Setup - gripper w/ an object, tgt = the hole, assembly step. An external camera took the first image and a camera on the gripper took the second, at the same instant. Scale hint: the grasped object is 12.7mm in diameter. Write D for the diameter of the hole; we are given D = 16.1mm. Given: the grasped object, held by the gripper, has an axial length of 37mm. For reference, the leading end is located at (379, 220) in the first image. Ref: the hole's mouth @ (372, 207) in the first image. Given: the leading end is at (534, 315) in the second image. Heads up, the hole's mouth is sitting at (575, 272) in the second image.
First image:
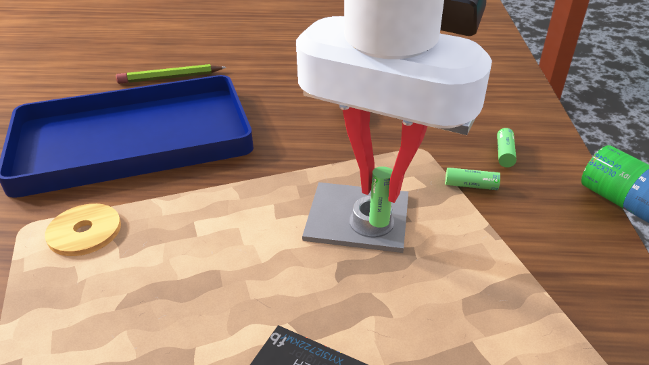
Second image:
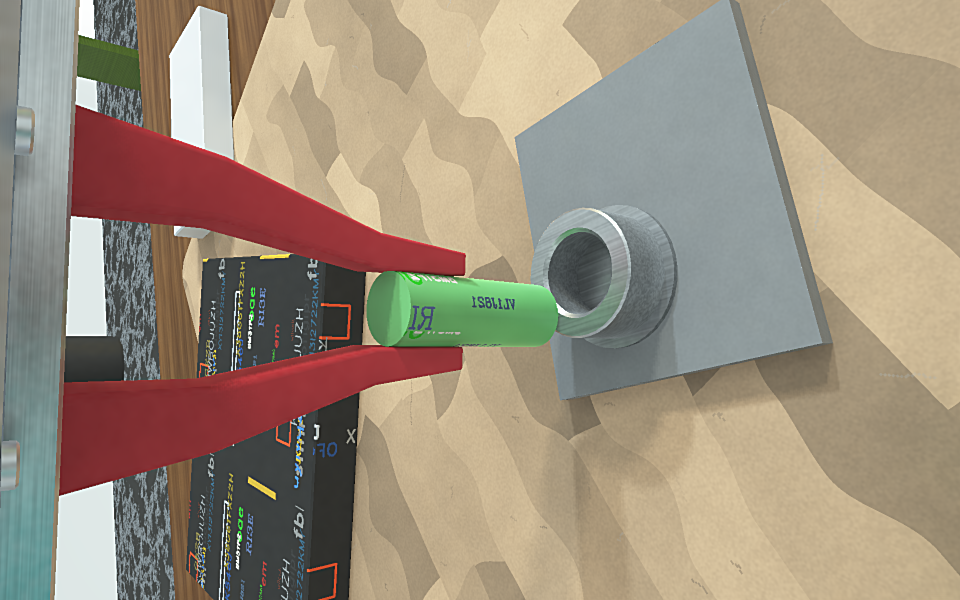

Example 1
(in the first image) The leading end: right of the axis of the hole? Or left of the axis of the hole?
Right

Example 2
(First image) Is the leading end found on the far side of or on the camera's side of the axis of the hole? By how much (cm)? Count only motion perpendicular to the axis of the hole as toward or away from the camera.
1.26 cm to the camera's side

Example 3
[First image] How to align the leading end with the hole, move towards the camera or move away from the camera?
Away

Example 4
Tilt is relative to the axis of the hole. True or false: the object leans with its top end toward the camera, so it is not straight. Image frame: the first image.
False
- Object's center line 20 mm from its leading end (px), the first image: (381, 195)
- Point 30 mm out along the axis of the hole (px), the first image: (374, 170)
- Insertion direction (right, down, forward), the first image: [0.01, 0.79, 0.61]
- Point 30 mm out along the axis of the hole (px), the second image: (455, 259)
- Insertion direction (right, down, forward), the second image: [0.76, 0.04, 0.65]
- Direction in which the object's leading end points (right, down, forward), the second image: [0.73, 0.05, 0.68]
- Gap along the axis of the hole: 0.04 cm
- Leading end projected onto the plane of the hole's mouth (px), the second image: (535, 315)
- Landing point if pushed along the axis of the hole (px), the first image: (379, 221)

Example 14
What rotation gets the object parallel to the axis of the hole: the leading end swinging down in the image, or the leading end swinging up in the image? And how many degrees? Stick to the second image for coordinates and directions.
1° up
